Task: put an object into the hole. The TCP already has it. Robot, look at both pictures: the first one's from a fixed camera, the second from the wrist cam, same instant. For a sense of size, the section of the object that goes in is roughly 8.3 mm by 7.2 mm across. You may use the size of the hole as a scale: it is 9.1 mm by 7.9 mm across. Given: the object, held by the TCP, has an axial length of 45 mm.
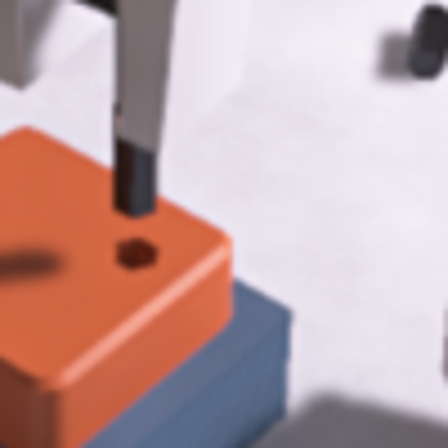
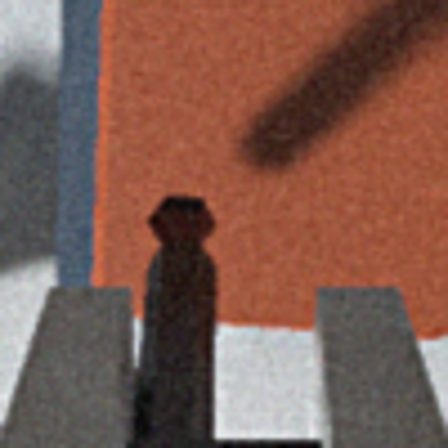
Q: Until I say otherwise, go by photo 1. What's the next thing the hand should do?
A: Turn the object 5 degrees clockwise, as seen from its rear end. Then push it straight in.
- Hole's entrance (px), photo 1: (134, 253)
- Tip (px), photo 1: (134, 206)
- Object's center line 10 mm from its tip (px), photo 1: (135, 157)
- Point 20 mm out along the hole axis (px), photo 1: (136, 156)
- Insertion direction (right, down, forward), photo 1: [-0.03, 0.89, 0.45]
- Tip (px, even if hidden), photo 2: (182, 264)
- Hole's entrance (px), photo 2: (182, 223)
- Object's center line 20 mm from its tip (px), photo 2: (177, 358)
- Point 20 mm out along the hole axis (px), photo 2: (178, 310)
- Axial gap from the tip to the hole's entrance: 9.8 mm
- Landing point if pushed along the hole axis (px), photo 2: (183, 223)
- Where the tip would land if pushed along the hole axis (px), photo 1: (133, 253)
